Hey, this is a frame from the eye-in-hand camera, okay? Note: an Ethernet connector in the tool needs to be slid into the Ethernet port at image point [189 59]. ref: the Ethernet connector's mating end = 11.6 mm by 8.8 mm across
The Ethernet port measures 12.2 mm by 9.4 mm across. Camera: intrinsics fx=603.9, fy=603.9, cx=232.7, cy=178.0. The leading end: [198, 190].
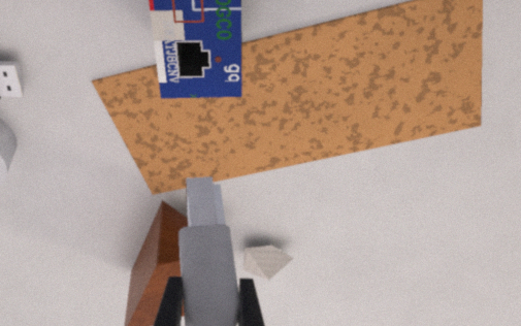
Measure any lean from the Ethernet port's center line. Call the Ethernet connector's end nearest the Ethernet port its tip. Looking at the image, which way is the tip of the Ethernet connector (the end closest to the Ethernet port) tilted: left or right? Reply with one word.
left
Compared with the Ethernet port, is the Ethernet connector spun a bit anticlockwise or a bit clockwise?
clockwise
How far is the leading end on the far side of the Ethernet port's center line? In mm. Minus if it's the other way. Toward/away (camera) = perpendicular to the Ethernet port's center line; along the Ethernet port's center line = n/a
9.7
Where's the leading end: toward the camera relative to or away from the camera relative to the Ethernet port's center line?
Away
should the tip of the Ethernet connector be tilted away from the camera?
yes
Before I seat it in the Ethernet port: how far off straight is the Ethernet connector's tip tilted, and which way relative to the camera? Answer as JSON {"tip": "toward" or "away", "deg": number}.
{"tip": "toward", "deg": 8}
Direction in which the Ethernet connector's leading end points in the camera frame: [-0.12, -0.80, 0.59]
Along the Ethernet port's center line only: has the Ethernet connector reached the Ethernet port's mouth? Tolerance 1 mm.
No
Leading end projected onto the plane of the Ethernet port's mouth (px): [202, 86]
